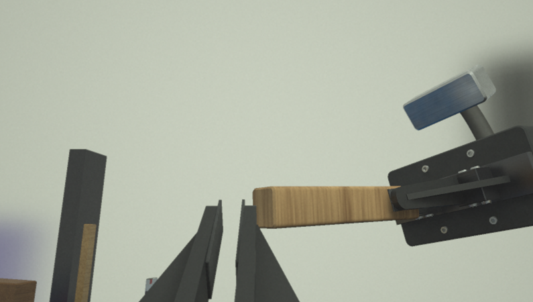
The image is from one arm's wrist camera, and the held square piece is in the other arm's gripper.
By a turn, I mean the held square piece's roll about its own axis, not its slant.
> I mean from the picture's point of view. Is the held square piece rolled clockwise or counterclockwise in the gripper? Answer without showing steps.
clockwise
